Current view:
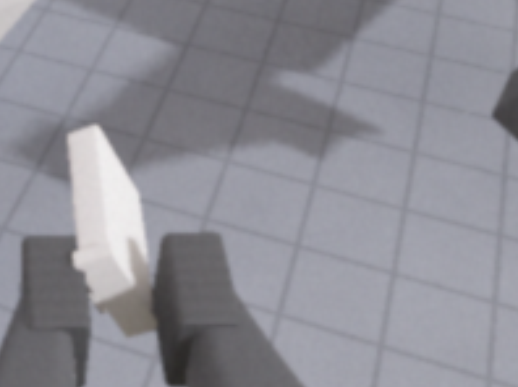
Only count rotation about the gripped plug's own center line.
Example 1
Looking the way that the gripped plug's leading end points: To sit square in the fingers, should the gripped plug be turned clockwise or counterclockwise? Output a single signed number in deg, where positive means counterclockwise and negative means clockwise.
-26
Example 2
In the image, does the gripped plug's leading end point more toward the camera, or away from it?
away
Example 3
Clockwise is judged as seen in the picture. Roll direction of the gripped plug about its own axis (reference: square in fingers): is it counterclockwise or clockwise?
counterclockwise
